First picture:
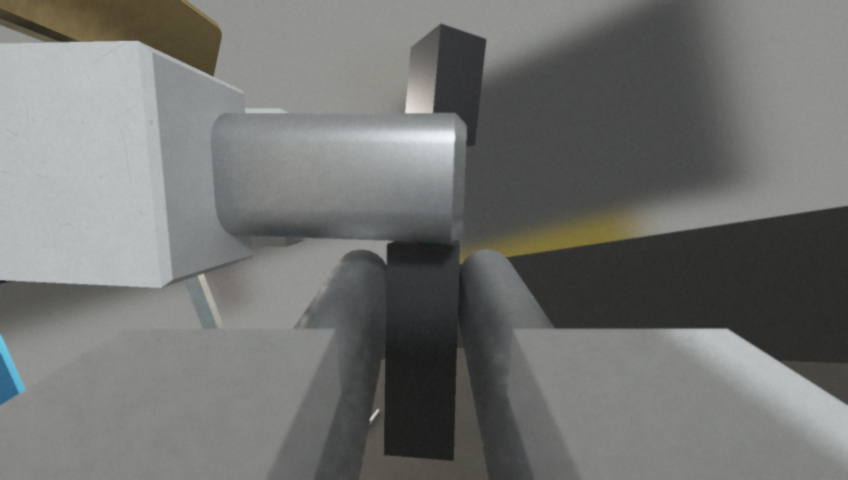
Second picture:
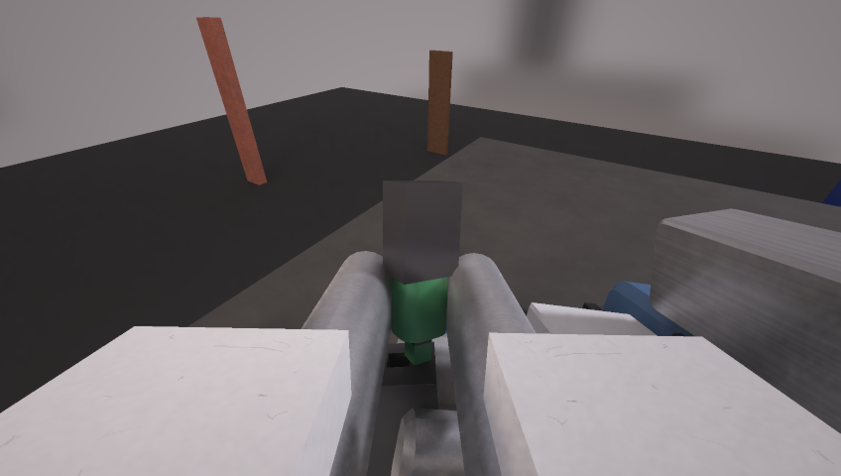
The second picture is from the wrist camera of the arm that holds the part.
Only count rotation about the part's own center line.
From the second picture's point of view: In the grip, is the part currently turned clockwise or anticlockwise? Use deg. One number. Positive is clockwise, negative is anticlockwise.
-31.3
